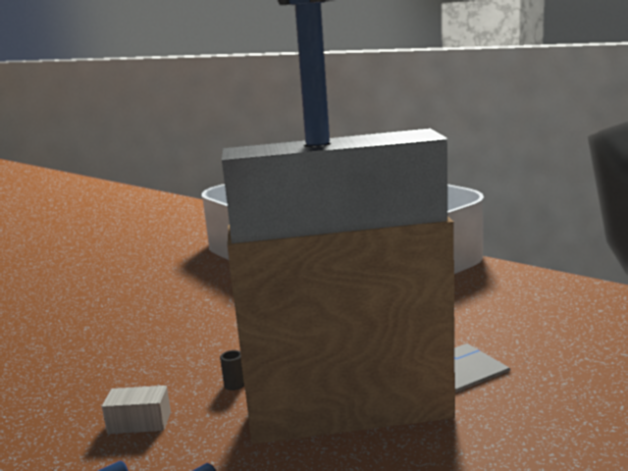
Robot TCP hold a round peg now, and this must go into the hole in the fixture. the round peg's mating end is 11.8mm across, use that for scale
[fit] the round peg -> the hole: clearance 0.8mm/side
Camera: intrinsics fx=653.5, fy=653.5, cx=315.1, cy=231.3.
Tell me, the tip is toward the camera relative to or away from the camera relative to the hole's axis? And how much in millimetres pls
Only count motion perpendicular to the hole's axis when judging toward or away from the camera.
Unclear from this view: probably between 3.0 mm toward and 8.0 mm away. A closer look or another angle would help.
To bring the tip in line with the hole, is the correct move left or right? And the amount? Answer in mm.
left, 0.2 mm
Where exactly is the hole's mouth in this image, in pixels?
[317, 144]
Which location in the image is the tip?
[317, 144]
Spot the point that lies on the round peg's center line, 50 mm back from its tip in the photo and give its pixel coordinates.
[309, 33]
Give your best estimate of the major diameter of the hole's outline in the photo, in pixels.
28 px
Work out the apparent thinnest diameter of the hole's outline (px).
5 px
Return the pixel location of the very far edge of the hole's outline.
[317, 142]
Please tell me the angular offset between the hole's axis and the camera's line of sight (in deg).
79 degrees
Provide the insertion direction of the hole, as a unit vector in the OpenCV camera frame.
[0.07, 0.95, 0.31]
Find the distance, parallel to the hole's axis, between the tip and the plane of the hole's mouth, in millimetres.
0.2 mm
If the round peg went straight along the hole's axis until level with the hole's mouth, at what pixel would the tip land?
[317, 144]
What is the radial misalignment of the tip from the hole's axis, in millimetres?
0.3 mm
